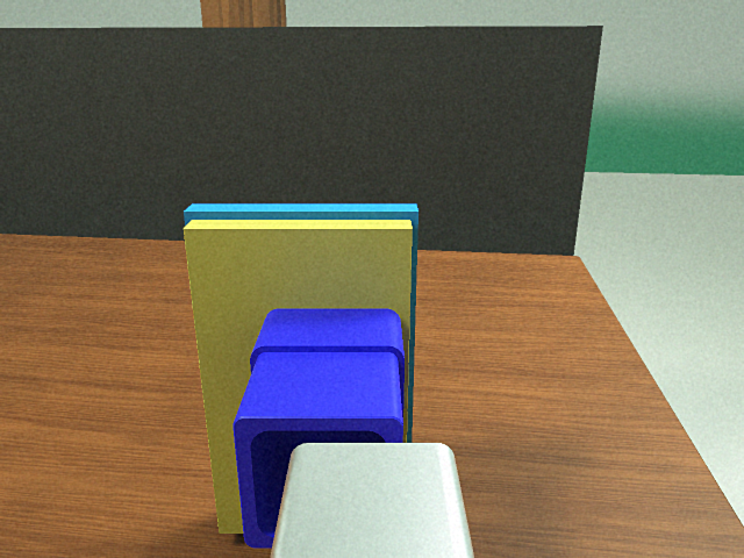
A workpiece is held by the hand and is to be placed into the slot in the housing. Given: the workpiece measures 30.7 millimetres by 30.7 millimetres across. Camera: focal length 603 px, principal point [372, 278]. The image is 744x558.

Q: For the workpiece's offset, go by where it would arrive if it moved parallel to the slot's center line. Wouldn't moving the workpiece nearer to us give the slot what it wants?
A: No

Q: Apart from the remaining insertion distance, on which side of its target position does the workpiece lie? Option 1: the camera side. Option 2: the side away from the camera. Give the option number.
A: 1

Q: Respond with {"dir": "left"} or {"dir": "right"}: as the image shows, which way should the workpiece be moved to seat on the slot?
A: {"dir": "left"}
